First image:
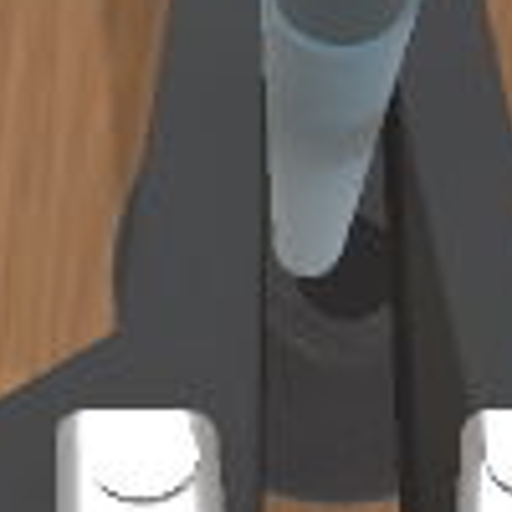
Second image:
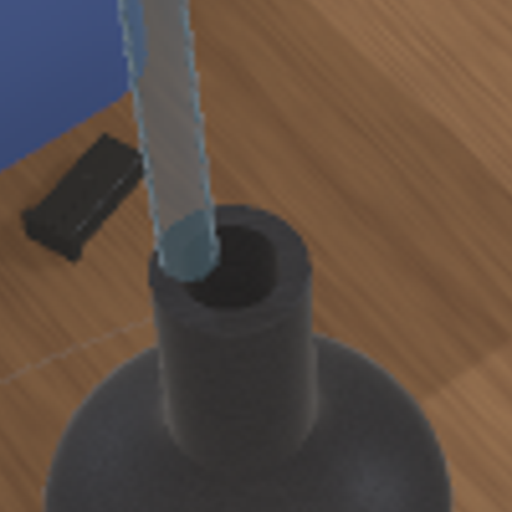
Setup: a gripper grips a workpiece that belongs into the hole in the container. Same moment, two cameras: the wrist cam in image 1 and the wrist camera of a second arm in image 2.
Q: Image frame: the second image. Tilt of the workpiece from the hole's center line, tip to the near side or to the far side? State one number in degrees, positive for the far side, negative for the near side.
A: -1.7
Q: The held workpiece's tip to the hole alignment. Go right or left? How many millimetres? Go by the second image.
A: Right, 4.6 mm
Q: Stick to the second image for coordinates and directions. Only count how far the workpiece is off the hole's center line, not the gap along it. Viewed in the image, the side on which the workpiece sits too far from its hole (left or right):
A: Left
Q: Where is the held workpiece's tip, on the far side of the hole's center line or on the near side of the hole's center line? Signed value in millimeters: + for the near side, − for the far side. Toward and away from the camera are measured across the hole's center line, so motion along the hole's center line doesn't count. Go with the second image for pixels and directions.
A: 1.3
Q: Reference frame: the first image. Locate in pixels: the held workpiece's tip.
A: (308, 241)
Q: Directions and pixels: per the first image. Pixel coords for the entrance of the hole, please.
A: (352, 260)
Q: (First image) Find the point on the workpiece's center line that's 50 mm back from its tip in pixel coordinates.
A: (314, 195)
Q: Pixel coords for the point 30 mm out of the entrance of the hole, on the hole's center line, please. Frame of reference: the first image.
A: (361, 250)
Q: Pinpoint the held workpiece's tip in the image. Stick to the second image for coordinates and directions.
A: (188, 257)
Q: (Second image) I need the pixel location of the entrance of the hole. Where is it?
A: (229, 267)
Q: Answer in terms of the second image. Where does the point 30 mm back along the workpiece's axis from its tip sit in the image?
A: (163, 80)
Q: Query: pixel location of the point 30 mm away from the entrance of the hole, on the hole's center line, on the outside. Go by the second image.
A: (216, 101)
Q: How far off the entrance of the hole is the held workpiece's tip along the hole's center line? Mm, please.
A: 4.5 mm
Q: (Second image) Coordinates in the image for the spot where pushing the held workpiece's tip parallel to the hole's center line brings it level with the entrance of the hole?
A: (190, 279)
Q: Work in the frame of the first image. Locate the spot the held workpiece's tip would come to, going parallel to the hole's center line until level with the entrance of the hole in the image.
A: (307, 243)
